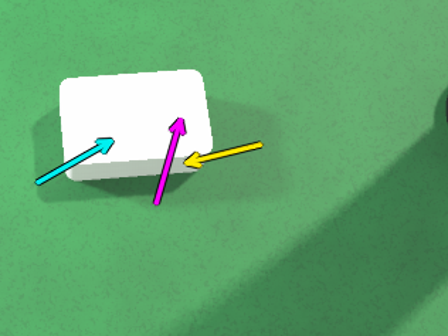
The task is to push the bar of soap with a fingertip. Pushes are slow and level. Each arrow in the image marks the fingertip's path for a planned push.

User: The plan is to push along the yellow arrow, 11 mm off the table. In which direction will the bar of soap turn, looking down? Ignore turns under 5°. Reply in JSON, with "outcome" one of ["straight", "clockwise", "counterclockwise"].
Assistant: {"outcome": "clockwise"}
